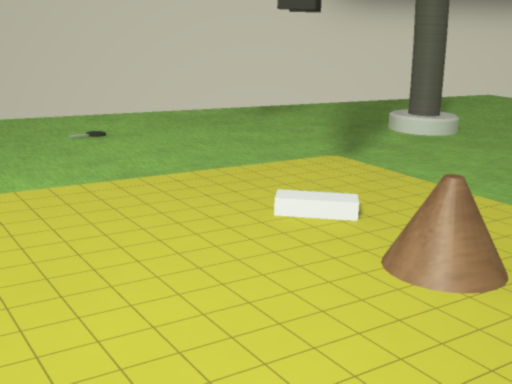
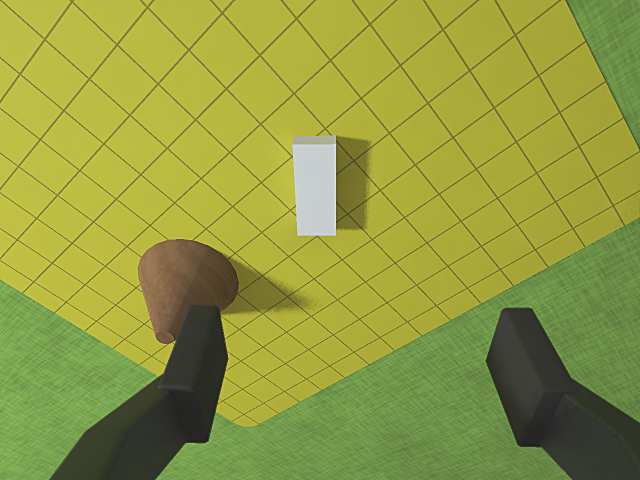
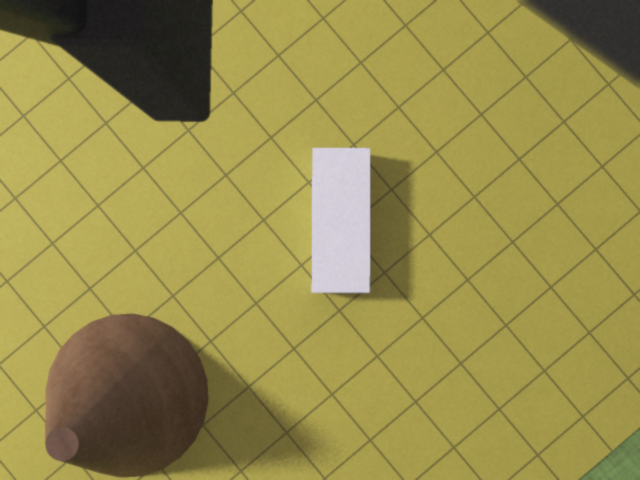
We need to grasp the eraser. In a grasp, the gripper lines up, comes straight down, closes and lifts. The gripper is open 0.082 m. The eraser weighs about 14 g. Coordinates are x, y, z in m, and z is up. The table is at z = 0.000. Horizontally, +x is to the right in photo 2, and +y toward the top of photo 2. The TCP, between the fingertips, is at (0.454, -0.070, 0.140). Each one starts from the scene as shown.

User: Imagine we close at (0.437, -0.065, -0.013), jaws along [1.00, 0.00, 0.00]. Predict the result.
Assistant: A finger hits the table on the way in.

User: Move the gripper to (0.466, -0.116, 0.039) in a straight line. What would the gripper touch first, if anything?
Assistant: Nothing

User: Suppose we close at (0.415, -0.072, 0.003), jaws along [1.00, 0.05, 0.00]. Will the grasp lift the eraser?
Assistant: Yes.
